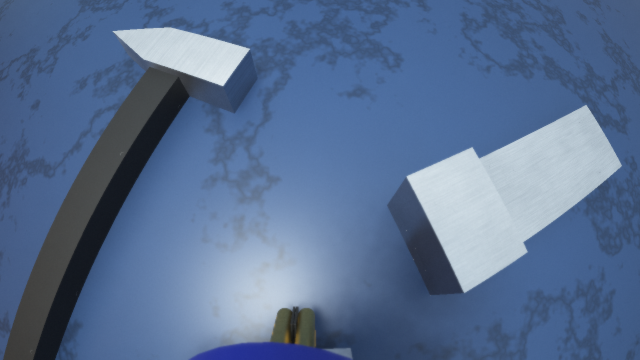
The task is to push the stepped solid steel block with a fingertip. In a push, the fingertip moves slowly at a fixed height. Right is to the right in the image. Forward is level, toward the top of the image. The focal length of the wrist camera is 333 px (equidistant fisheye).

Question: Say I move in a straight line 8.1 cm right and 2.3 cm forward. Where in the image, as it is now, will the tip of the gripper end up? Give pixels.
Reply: [478, 262]

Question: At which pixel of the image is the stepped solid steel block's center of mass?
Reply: [508, 196]

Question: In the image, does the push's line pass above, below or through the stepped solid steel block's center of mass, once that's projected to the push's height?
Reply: Below it

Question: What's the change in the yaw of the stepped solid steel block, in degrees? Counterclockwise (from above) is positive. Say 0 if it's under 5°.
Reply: 16

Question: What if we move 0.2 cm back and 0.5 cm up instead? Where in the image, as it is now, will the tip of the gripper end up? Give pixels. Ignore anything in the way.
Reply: [295, 329]

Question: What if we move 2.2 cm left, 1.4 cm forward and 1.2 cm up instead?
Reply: [237, 288]
